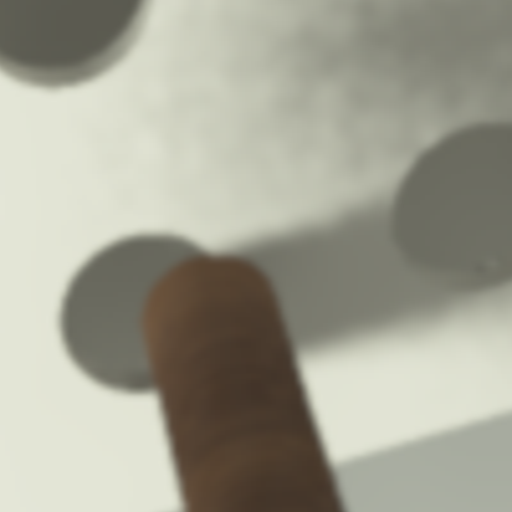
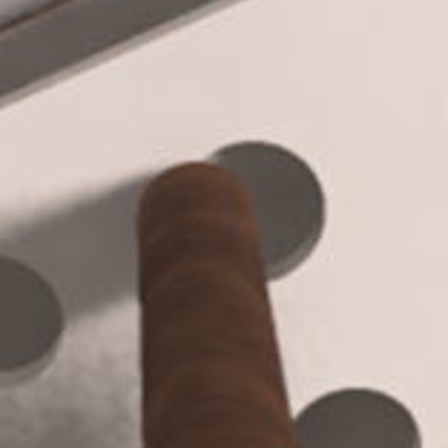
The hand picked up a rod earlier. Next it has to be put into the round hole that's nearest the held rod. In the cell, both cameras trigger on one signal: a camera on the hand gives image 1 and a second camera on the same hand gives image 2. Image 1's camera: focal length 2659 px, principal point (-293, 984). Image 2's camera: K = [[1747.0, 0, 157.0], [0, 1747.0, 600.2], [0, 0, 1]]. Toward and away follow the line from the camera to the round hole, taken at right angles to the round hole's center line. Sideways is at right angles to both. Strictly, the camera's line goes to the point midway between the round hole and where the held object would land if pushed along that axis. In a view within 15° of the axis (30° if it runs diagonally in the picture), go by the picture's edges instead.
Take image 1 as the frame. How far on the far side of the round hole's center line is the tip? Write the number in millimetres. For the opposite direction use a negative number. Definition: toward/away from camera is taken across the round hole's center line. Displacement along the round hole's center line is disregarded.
1.8

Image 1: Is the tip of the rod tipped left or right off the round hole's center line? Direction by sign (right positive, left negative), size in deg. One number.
1

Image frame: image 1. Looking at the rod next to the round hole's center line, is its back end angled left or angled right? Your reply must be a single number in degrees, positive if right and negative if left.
-1

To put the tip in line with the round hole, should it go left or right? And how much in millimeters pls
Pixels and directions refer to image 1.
left, 4.5 mm
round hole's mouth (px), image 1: (145, 314)
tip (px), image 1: (209, 317)
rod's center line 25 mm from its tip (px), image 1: (253, 475)
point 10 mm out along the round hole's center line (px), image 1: (161, 373)
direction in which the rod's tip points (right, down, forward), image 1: [0.03, -0.63, 0.78]
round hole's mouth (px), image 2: (251, 214)
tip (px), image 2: (195, 218)
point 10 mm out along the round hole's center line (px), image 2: (256, 257)
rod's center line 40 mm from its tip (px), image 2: (216, 428)
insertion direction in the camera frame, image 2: [0.00, -0.54, 0.84]
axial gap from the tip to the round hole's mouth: 0.2 mm
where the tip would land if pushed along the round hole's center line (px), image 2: (195, 217)
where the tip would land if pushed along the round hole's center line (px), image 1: (209, 315)

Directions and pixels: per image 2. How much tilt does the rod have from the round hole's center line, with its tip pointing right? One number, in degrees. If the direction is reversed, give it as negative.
-1
